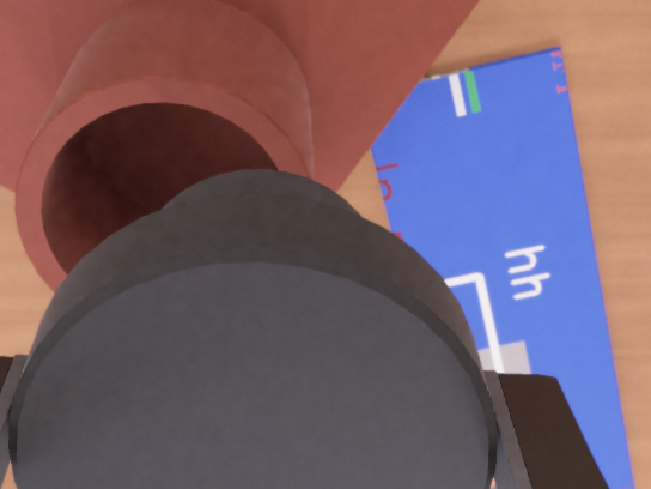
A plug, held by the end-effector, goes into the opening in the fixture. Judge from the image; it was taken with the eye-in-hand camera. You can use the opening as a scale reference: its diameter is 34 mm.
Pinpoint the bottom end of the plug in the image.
(259, 279)
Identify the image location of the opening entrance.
(165, 216)
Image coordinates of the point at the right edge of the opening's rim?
(288, 230)
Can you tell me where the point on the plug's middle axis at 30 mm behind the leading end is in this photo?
(252, 459)
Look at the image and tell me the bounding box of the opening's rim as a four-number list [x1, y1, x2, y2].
[41, 103, 289, 320]
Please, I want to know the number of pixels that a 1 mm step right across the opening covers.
7.3
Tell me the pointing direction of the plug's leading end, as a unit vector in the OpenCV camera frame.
[0.01, -0.36, 0.93]
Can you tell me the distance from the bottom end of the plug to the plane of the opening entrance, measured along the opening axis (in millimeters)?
15.6 mm
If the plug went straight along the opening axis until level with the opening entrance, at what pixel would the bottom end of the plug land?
(261, 215)
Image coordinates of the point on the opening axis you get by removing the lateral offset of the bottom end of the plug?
(152, 281)
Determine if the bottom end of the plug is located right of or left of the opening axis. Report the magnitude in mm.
right, 13.0 mm
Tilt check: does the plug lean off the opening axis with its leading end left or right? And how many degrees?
0°
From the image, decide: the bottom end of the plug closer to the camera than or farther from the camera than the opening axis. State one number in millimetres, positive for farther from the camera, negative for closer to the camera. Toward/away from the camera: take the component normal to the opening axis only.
-2.0
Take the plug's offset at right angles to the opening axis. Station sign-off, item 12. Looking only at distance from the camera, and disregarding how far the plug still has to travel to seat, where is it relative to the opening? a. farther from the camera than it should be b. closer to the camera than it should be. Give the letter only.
b
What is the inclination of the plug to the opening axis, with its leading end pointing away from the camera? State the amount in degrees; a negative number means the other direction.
0
